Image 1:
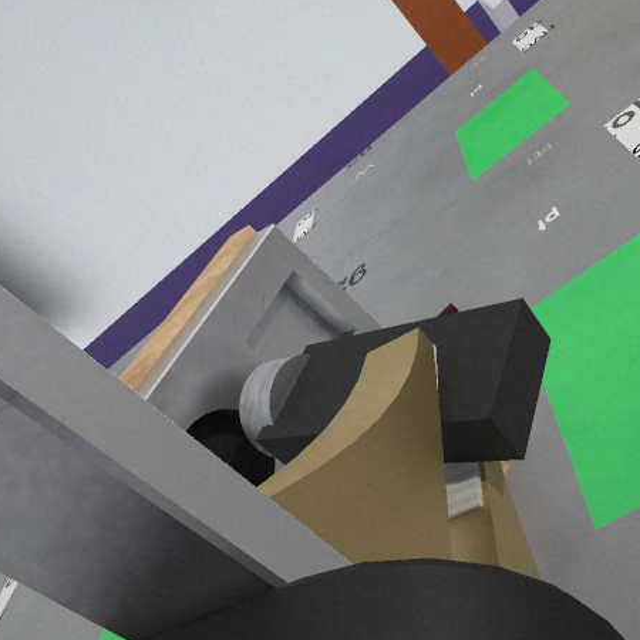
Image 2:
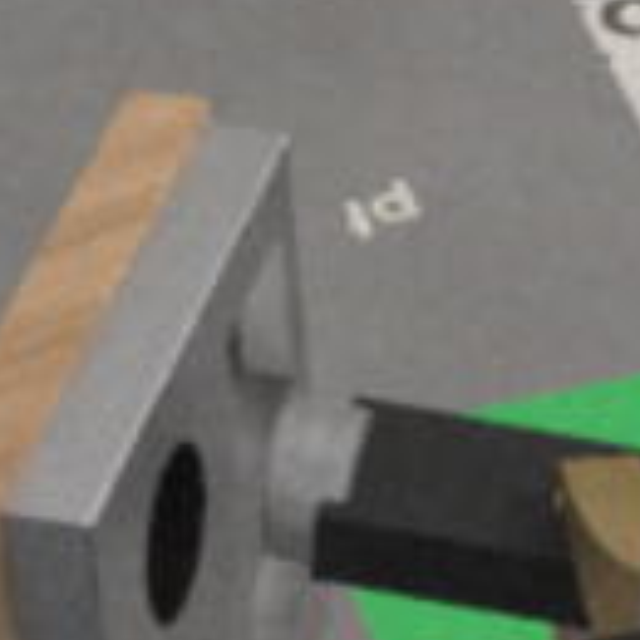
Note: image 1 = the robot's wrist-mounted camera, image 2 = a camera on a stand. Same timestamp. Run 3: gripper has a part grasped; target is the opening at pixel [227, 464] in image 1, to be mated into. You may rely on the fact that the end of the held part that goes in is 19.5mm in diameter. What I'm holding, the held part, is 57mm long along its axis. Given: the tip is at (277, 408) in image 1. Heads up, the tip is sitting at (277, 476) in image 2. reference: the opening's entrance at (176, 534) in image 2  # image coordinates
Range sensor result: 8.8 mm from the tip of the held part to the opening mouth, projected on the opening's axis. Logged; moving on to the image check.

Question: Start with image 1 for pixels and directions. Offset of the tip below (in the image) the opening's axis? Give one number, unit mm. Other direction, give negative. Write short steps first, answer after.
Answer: Tip at (277, 408), opening at (227, 464)
Gap along the axis ≈ 8.8 mm
Pushed straight in, it lands at (255, 412)
Its miss has a component of 48.4 px up in the image
Scale that way ≈ 4.92 px/mm
Offset = 48.4 / 4.92 = 9.8 mm
=> -9.8
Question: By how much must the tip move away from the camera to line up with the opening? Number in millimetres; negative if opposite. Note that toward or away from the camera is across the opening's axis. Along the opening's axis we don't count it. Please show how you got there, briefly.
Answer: Image 1: tip at (277, 408), opening at (227, 464)
Image 2: tip at (277, 476), opening at (176, 534)
Let g be the gap along the axis, d the offset away from image 1's camera, and s the offset downward in image 1
s ≈ -9.8 mm
In image 1 it looks 9.6 mm out along the axis: 0.45 g + 0.89 d + 0.07 s = 9.6
In image 2 it looks 10.9 mm out along the axis: 0.96 g + 0.29 d - 0.05 s = 10.9
Solving: g = 8.7 mm, d = 7.2 mm
=> -7.2
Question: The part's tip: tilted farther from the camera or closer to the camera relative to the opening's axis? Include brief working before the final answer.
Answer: Tip at (277, 408)
50 mm back along its center line: (485, 380)
If it were straight, that would be at (455, 377)
The difference has a component of 32.3 px farther from the camera
At about 4.4 px/mm, that's 32.3 / 4.4 = 7.3 mm
Its tail end leans asin(7.3 / 50) = 8° that way, so its tip points closer to the camera
=> closer
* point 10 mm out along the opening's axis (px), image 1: (251, 462)
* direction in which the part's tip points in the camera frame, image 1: [-0.78, 0.20, 0.60]
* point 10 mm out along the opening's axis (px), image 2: (257, 546)
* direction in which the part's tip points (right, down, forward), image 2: [-0.98, -0.18, 0.02]
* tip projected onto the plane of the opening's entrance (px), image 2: (206, 466)
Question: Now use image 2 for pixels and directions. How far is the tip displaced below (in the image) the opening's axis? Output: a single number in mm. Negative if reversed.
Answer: -8.5
